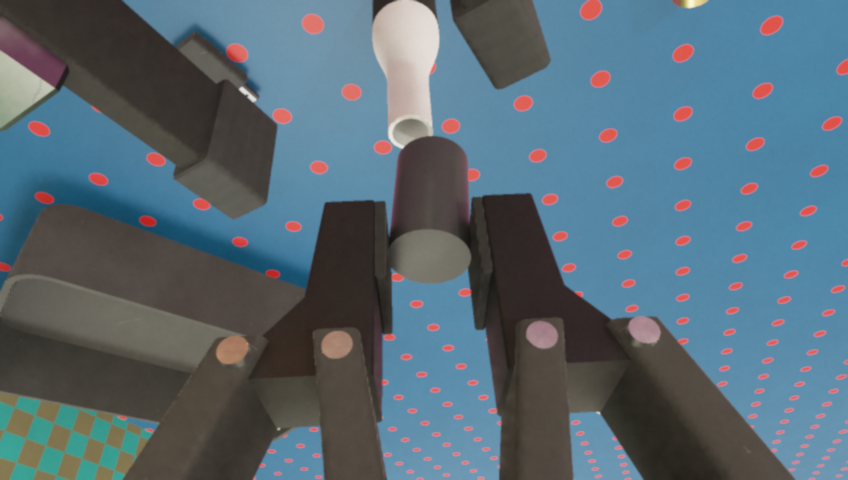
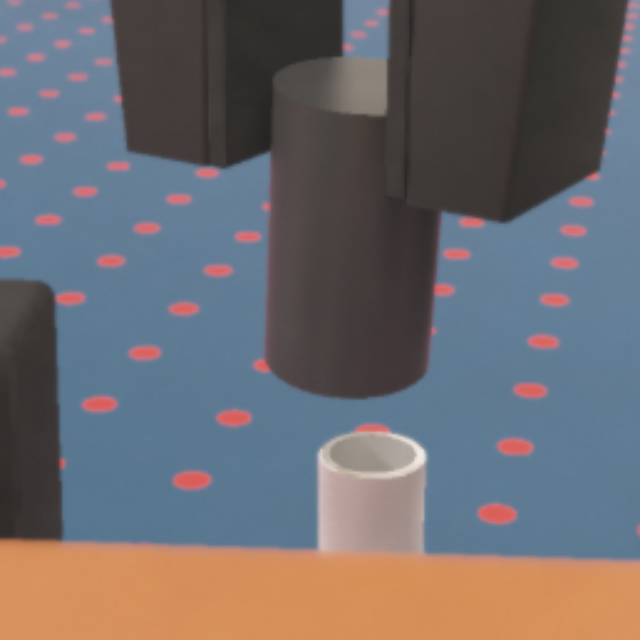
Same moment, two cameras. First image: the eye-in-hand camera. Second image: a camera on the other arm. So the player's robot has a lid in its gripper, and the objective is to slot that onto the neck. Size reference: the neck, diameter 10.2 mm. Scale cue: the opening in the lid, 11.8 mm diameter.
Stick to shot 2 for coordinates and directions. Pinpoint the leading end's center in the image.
(346, 360)

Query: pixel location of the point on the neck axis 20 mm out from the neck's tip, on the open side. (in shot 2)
(377, 254)

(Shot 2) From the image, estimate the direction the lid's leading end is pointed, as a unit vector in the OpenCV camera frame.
[-0.06, 0.89, 0.46]

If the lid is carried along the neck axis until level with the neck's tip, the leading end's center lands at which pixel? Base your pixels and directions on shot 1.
(430, 140)

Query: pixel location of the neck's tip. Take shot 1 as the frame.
(410, 133)

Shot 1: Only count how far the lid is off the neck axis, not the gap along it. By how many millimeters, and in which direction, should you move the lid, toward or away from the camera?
2.7 mm toward the camera

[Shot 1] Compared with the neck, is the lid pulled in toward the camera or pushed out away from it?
Pushed out

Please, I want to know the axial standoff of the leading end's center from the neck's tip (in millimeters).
7.7 mm

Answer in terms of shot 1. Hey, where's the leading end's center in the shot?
(432, 163)

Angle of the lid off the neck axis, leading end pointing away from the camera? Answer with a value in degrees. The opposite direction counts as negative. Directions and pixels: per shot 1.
+4

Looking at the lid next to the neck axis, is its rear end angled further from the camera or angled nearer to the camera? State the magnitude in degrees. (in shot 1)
Nearer, 4°

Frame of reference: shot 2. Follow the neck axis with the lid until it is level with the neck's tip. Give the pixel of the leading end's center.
(345, 432)

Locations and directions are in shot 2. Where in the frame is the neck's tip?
(372, 453)

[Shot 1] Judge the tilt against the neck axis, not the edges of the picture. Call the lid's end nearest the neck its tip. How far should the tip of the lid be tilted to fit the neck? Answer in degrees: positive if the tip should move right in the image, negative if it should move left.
-5°

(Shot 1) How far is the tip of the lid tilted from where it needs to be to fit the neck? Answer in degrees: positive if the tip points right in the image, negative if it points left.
+5°

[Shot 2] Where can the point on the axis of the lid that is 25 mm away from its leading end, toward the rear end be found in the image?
(361, 112)

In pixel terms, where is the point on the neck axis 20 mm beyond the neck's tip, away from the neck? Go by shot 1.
(413, 197)

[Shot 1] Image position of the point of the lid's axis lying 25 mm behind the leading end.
(429, 247)

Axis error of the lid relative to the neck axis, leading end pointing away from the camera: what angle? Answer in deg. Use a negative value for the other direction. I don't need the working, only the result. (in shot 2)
+5

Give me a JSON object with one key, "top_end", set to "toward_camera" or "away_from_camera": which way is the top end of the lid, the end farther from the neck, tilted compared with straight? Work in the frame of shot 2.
{"top_end": "toward_camera"}
